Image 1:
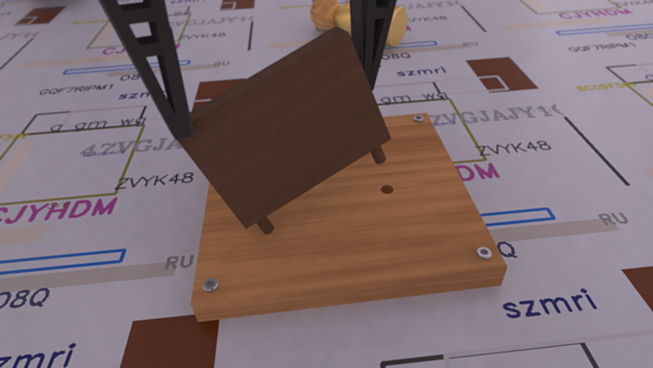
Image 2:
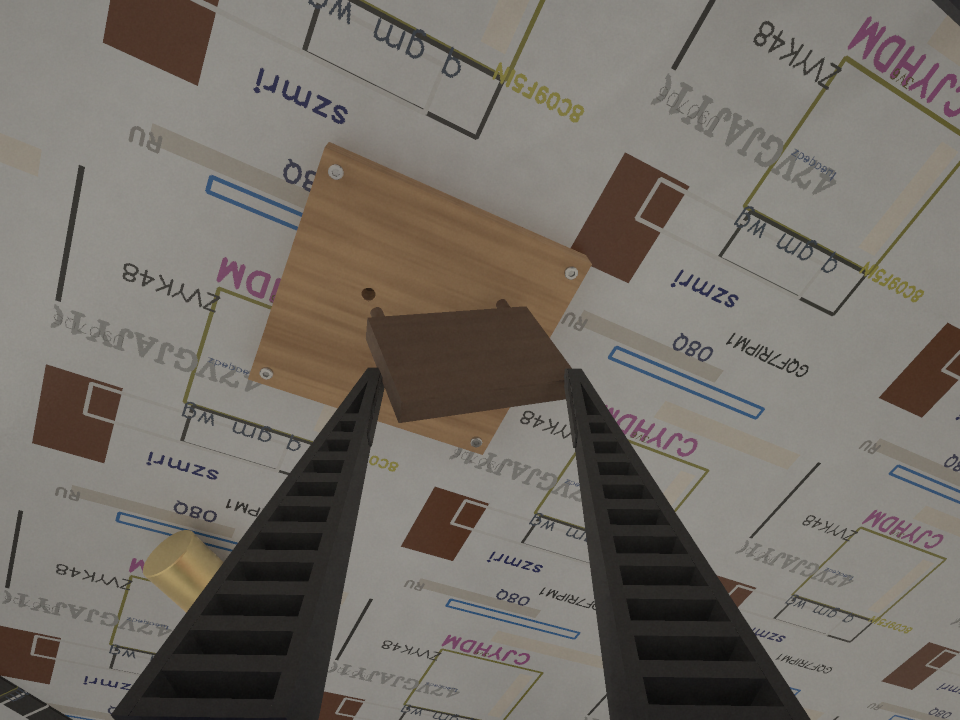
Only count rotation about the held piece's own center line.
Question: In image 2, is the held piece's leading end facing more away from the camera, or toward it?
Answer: away

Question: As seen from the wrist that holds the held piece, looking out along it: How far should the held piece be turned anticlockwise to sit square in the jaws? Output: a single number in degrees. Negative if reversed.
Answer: 11

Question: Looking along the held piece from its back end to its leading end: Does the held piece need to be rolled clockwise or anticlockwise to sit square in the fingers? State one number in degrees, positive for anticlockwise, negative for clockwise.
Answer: 11
